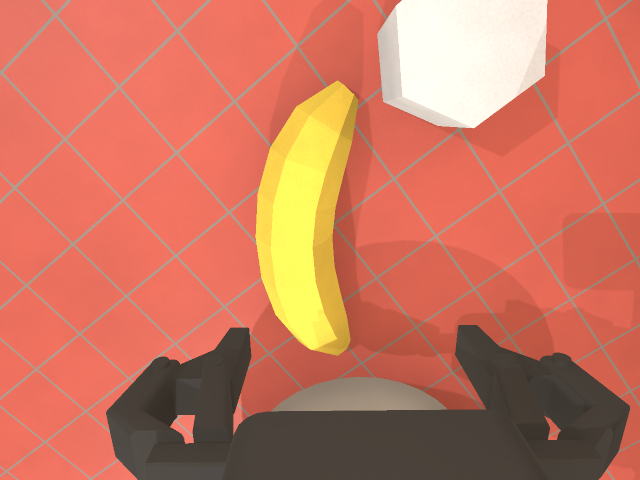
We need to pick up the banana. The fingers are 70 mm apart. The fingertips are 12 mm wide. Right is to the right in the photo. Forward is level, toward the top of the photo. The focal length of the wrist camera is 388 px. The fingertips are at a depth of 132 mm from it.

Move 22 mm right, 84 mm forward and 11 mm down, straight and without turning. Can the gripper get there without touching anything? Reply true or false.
true

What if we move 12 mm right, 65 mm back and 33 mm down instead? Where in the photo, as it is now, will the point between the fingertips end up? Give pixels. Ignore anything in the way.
[368, 423]

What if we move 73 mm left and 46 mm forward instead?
[118, 208]

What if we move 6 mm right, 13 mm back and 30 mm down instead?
[361, 329]

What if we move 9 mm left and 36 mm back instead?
[325, 427]
